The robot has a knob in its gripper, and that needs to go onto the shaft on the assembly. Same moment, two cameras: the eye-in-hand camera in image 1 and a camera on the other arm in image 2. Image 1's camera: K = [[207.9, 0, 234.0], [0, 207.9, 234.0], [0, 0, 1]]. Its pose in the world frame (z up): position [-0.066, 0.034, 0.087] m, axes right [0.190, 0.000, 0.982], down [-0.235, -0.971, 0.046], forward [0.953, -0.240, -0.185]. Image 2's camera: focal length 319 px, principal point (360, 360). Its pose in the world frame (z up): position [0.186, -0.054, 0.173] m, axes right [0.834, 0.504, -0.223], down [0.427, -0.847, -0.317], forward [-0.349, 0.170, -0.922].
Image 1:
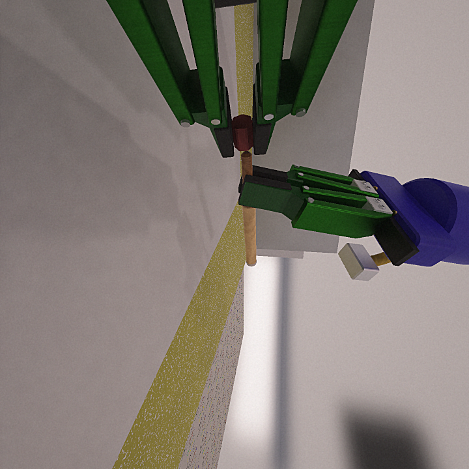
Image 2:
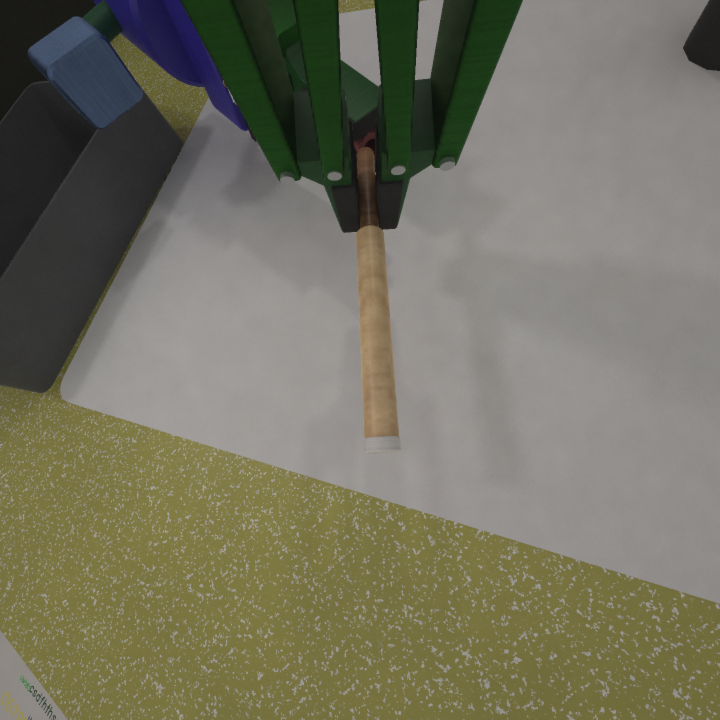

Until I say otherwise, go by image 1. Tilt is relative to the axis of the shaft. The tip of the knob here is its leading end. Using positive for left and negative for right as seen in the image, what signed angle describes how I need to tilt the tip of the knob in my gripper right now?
3°
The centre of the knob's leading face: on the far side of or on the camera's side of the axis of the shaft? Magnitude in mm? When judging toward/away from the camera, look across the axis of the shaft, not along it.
3.6 mm to the far side
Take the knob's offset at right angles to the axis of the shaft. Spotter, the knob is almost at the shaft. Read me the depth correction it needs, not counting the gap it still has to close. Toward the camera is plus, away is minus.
+3.6 mm
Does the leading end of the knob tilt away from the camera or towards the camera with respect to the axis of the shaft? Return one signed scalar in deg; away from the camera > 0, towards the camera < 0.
17
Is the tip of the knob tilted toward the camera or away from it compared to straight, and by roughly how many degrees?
Away from the camera, 17°
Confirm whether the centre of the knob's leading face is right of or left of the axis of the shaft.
Left
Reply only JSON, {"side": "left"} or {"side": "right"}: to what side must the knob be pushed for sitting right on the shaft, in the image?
{"side": "right"}
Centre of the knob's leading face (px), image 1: (244, 144)
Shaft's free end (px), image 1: (246, 152)
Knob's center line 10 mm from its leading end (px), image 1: (242, 132)
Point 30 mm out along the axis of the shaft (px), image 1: (244, 105)
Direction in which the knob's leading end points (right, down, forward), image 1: [0.13, 0.43, 0.89]
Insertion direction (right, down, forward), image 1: [0.09, 0.68, 0.73]
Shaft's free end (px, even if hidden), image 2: (365, 152)
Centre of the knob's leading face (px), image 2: (372, 147)
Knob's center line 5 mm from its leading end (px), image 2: (368, 140)
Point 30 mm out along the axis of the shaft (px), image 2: (362, 107)
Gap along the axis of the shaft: 4.2 mm
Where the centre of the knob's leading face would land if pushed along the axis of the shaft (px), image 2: (372, 153)
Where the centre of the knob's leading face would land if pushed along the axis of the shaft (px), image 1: (244, 150)
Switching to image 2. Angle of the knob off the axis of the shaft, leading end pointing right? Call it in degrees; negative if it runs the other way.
17
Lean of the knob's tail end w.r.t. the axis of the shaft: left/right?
Left
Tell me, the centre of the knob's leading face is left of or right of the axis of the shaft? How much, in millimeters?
3.6 mm right
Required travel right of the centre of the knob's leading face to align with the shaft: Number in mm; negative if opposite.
-3.6
